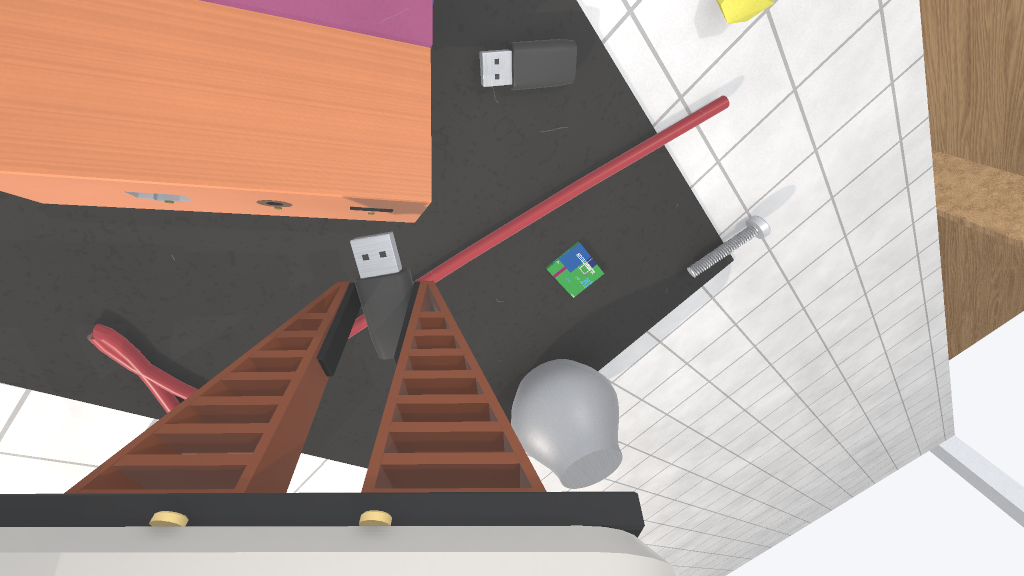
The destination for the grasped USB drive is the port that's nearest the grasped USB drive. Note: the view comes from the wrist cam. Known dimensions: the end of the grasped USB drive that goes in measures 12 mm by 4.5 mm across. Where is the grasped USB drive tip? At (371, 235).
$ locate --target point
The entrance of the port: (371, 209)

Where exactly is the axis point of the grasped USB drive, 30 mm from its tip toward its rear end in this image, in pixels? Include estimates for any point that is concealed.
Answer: (396, 327)
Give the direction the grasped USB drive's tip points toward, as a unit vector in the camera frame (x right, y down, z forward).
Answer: [-0.17, -0.94, -0.29]
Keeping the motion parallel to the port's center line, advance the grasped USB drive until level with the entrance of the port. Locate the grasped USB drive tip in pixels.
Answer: (371, 205)
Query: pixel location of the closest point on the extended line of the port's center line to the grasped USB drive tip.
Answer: (371, 238)
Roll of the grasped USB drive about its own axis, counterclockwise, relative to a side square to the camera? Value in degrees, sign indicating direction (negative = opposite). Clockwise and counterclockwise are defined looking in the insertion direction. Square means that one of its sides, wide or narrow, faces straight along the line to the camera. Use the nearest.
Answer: 20
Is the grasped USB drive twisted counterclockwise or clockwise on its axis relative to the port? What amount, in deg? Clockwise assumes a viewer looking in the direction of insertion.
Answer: Counterclockwise, 22°
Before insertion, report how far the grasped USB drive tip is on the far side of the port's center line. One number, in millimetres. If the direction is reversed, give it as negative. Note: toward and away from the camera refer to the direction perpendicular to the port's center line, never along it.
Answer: -6
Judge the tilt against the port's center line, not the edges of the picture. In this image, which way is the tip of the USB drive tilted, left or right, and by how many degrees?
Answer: Left, 15 degrees
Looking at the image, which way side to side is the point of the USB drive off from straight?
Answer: Left
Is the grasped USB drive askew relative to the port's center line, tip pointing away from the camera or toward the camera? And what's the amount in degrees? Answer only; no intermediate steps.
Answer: Toward, 15°
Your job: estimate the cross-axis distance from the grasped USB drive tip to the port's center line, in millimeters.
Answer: 6 mm
